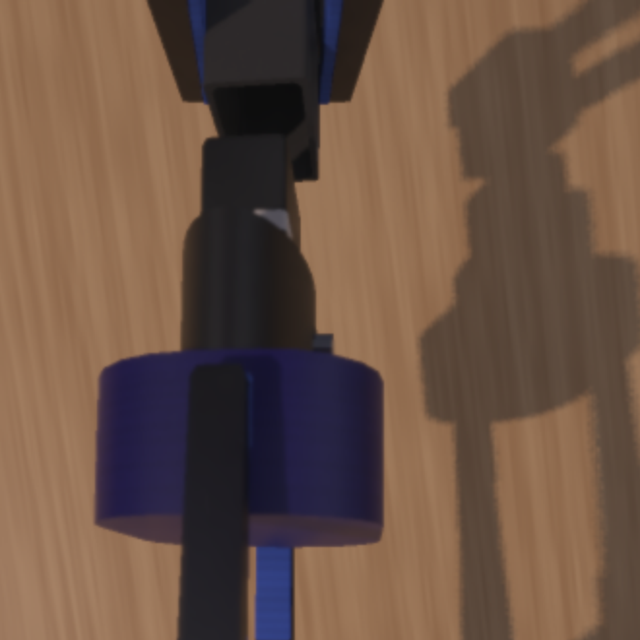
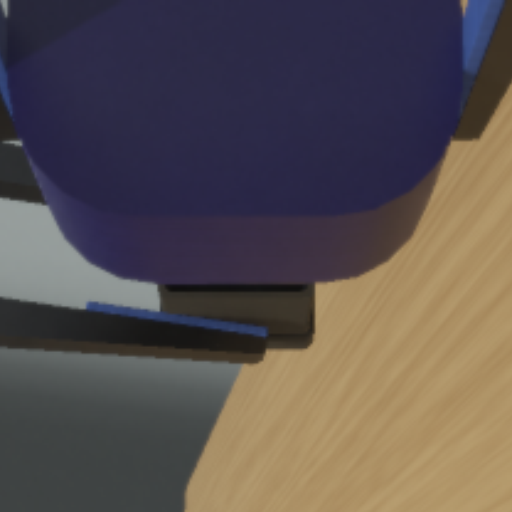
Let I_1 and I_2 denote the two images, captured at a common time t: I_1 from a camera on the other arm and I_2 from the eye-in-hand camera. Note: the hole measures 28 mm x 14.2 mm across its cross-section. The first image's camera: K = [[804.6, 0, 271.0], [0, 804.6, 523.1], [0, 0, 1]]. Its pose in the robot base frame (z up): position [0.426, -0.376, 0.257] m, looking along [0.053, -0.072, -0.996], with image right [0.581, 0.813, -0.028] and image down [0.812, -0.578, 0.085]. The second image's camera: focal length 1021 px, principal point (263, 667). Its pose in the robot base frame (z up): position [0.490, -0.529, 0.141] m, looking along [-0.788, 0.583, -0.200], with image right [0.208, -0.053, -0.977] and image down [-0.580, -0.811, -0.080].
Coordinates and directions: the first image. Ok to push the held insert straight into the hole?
No. Shift the held insert 2 mm right and 1 mm towards the camera. Then push it straight in.
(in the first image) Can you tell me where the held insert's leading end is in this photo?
(255, 179)
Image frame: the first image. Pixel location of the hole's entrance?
(266, 137)
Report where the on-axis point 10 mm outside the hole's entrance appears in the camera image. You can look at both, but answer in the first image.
(265, 192)
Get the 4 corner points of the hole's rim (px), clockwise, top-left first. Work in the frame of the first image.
(210, 87), (301, 82), (312, 177), (238, 181)
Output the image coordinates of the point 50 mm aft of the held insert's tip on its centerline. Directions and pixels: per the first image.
(251, 464)
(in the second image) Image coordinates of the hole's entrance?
(236, 254)
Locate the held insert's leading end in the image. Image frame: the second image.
(239, 249)
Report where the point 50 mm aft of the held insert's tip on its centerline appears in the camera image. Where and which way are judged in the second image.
(236, 98)
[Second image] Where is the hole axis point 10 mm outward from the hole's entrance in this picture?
(235, 232)
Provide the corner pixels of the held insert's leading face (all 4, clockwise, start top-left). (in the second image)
(169, 215), (309, 214), (310, 284), (170, 284)
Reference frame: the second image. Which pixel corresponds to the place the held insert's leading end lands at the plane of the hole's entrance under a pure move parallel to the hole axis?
(240, 264)
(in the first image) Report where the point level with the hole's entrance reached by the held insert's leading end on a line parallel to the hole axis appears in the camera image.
(256, 140)
